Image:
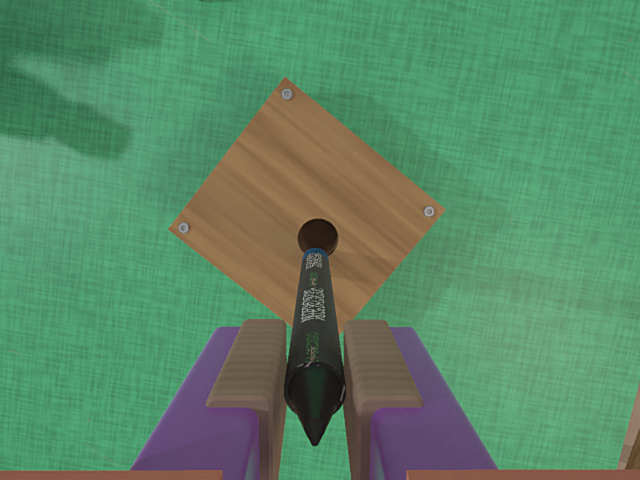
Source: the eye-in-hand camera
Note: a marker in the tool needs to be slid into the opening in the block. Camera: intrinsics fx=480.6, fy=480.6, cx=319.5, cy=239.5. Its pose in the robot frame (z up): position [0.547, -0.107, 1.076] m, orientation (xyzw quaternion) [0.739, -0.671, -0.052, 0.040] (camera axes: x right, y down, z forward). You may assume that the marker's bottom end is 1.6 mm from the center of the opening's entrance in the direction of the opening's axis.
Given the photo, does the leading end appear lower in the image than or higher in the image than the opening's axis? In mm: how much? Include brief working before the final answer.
Leading end at [315, 260], opening at [318, 238]
Gap along the axis ≈ 1.6 mm
Pushed straight in, it lands at [315, 259]
Its miss has a component of 21.2 px down in the image
Scale that way ≈ 2.16 px/mm
Offset = 21.2 / 2.16 = 9.8 mm
So: 9.8 mm lower
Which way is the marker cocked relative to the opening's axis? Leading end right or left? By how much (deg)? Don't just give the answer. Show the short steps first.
Leading end at [315, 260]
50 mm back along its center line: [315, 288]
If it were straight, that would be at [310, 284]
The difference has a component of 4.7 px right
At about 2.84 px/mm, that's 4.7 / 2.84 = 1.7 mm
Its rear end leans asin(1.7 / 50) = 2° that way, so its leading end points left
So: 2° left
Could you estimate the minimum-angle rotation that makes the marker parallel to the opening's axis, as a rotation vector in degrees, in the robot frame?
[-2, 1, 0]
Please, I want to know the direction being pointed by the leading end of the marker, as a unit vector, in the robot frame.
[0.02, 0.04, -1.00]
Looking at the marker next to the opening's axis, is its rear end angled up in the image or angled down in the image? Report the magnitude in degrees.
2° down
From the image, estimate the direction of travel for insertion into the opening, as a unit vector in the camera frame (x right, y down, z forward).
[0.02, -0.13, 0.99]
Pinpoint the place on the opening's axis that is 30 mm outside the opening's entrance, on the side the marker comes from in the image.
[315, 248]
